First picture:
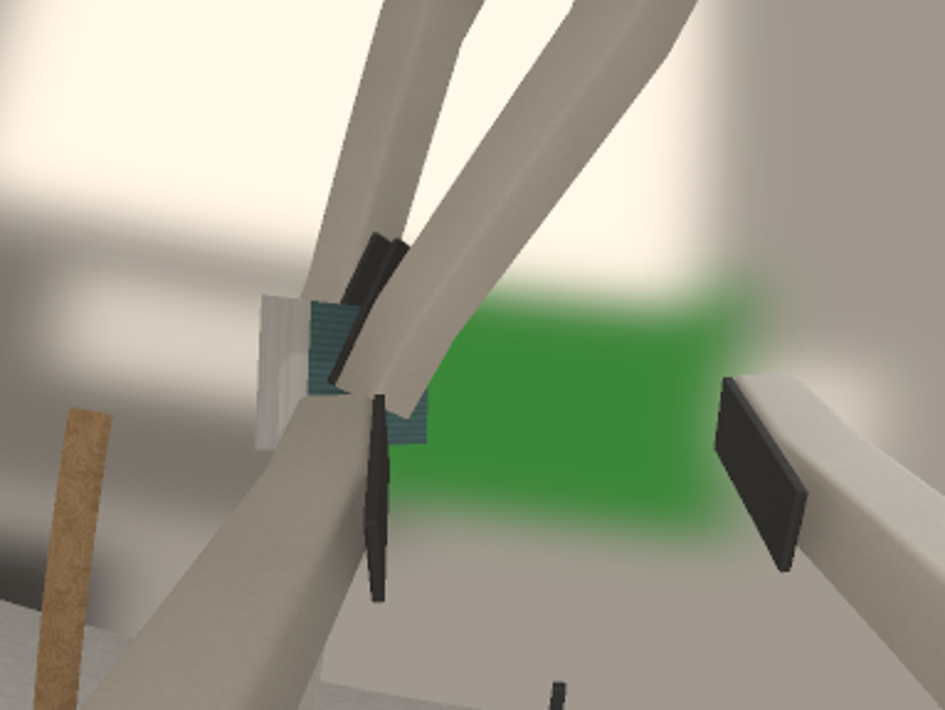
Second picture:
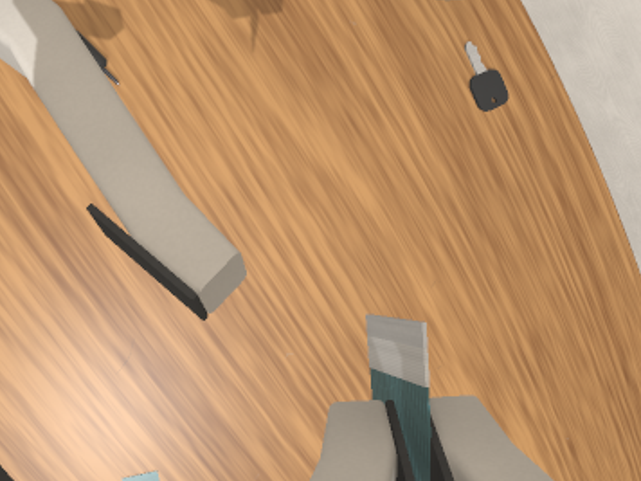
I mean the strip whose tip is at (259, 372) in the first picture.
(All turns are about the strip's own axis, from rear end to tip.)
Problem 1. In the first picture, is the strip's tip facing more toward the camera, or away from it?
toward

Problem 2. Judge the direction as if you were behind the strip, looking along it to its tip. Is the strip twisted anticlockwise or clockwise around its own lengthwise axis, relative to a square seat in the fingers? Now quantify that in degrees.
clockwise, 15 deg

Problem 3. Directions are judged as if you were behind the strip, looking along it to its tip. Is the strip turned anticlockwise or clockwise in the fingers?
clockwise

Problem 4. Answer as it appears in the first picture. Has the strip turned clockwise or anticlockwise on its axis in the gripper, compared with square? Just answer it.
anticlockwise

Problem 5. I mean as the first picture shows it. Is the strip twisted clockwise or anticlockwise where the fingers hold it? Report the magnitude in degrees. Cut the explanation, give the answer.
anticlockwise, 15 deg
